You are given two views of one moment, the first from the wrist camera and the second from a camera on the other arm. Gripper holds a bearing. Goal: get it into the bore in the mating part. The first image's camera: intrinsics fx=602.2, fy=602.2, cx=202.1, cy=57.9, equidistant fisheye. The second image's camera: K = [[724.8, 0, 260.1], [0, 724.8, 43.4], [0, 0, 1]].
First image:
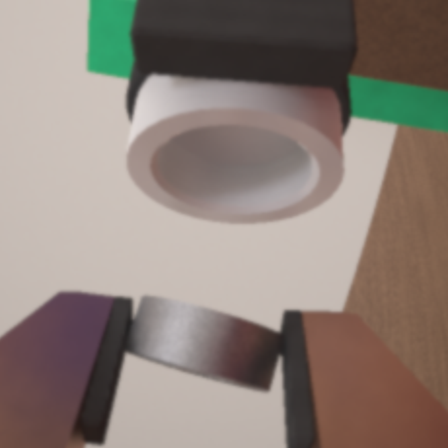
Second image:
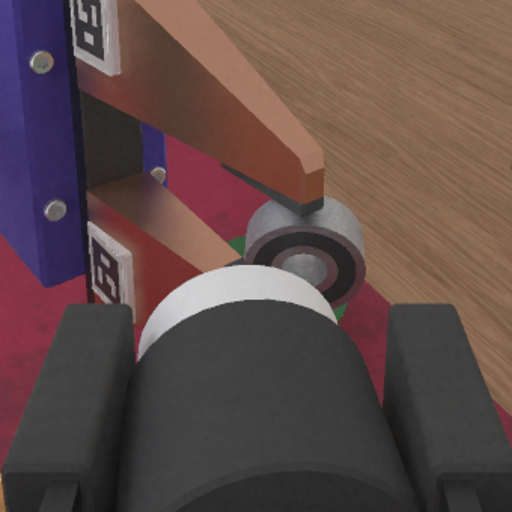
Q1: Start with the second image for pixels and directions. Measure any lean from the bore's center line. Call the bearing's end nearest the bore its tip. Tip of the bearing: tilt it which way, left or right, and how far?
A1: 13° to the right
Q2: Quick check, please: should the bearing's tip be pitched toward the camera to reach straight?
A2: Yes
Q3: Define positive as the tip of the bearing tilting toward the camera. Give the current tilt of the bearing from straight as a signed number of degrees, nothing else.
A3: -9
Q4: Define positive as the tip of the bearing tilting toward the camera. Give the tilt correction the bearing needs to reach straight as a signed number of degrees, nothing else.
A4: 9
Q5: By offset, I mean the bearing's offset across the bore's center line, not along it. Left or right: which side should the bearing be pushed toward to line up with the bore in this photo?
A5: left
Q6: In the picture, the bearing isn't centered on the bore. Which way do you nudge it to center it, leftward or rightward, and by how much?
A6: Leftward, 11.2 mm
